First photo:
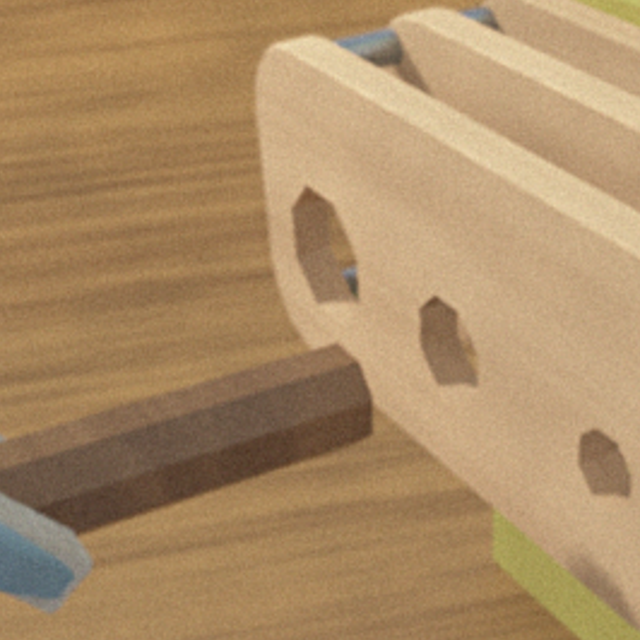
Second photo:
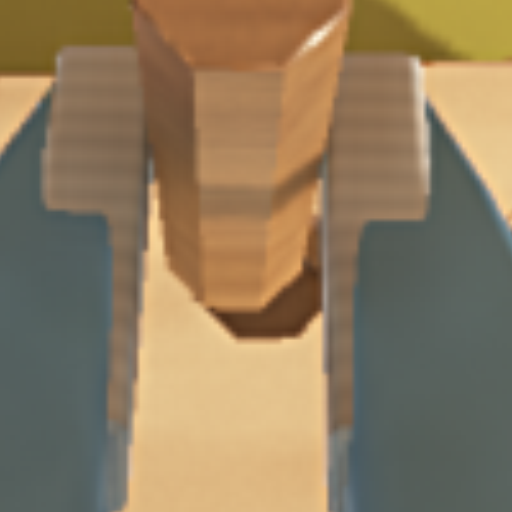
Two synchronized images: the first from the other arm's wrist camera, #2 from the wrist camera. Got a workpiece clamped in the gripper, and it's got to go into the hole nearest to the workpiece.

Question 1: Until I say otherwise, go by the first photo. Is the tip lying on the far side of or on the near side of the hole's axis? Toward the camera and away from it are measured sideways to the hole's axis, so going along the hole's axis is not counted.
Near side
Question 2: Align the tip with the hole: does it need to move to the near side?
No
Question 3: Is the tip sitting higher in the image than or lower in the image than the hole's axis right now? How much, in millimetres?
Lower, 0.9 mm
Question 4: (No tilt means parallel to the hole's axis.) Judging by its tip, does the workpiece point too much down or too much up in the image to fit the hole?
down
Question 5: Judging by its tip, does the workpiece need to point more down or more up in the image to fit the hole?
up
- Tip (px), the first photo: (349, 392)
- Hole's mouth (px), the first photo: (447, 350)
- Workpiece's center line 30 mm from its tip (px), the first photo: (104, 469)
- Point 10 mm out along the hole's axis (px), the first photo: (377, 375)
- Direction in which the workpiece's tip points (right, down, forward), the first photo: [0.84, -0.31, 0.45]
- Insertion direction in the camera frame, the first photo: [0.84, -0.34, 0.43]
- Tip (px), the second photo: (234, 240)
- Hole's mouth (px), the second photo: (264, 265)
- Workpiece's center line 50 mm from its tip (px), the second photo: (238, 108)
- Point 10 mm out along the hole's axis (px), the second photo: (266, 241)
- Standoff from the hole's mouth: 15.3 mm
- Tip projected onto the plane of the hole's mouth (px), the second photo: (233, 275)
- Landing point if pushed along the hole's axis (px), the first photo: (460, 354)
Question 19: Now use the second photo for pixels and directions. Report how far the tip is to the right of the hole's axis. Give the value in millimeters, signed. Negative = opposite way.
-2.8
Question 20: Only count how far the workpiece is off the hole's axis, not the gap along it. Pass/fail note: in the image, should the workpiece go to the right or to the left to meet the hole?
To the right
